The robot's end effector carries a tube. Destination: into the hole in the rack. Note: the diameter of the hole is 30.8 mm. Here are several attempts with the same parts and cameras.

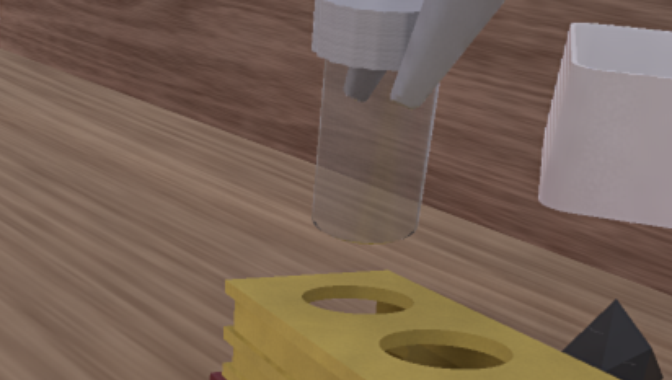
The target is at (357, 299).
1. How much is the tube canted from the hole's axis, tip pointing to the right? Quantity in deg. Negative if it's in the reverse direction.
-2
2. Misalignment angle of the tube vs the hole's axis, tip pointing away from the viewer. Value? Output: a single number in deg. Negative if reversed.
+13
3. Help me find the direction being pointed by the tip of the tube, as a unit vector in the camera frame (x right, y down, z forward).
[0.00, 0.83, 0.56]

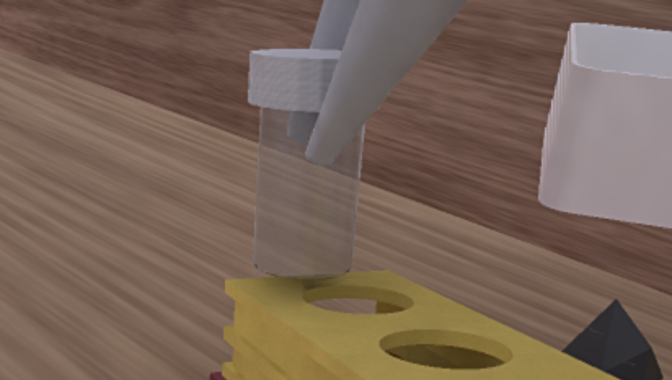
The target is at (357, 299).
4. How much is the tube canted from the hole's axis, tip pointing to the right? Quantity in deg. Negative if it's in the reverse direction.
-1
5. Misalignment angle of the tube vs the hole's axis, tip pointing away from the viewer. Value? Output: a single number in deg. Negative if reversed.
+3
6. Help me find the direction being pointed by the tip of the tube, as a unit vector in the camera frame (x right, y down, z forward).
[-0.02, 0.92, 0.39]

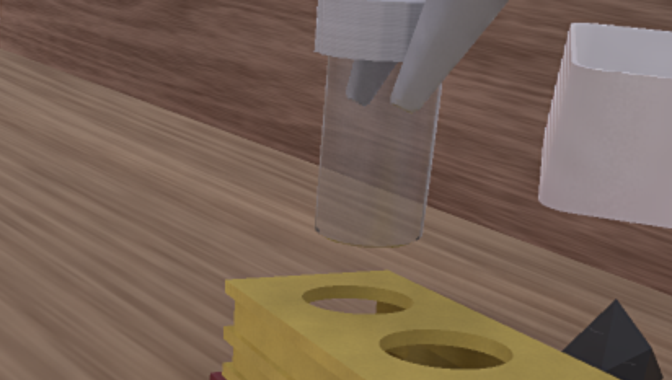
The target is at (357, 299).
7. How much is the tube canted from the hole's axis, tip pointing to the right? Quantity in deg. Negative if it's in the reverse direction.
-1
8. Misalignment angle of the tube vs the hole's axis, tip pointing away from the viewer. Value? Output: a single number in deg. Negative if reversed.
+5
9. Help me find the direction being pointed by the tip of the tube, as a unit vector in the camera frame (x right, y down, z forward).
[-0.02, 0.90, 0.43]

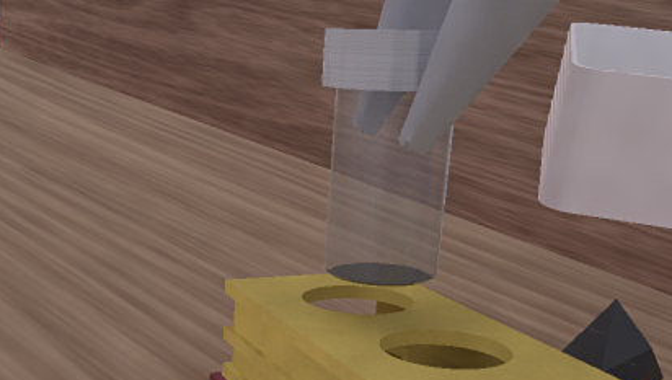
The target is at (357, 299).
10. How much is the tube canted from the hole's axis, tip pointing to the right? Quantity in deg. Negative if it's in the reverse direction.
0
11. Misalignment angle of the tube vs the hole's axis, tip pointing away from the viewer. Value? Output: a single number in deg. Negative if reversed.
0
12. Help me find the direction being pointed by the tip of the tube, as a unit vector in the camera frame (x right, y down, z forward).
[-0.02, 0.94, 0.35]

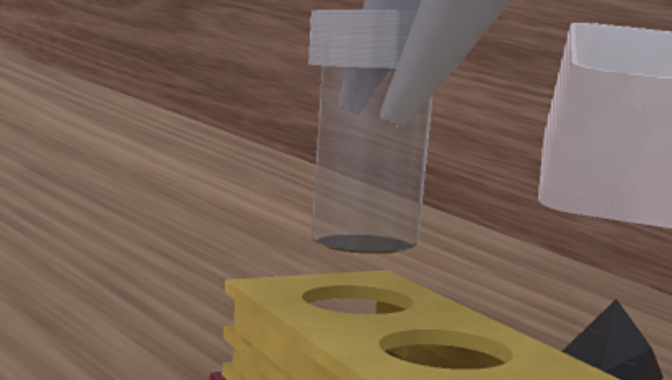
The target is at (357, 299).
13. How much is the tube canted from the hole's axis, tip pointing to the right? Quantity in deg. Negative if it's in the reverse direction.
0
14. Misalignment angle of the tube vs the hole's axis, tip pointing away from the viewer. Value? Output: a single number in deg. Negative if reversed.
0
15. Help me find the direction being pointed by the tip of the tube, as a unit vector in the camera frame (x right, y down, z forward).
[-0.02, 0.94, 0.35]

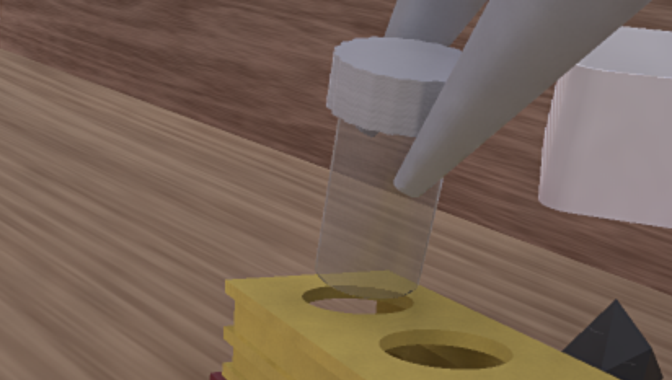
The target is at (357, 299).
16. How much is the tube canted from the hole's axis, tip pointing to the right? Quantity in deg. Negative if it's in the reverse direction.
-5
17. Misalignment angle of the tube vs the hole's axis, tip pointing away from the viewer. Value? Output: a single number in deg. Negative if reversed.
+14
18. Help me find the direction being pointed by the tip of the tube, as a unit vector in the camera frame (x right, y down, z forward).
[-0.06, 0.82, 0.57]

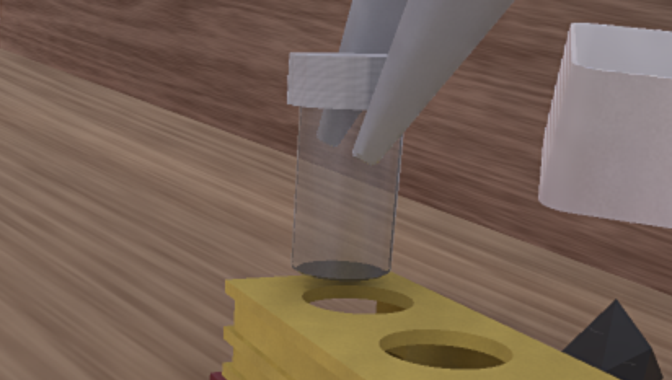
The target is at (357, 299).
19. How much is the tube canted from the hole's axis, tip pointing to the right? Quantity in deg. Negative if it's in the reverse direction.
0
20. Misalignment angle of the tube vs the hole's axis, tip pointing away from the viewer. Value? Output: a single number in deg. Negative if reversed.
0
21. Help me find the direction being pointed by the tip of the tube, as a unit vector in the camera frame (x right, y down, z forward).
[-0.02, 0.94, 0.35]
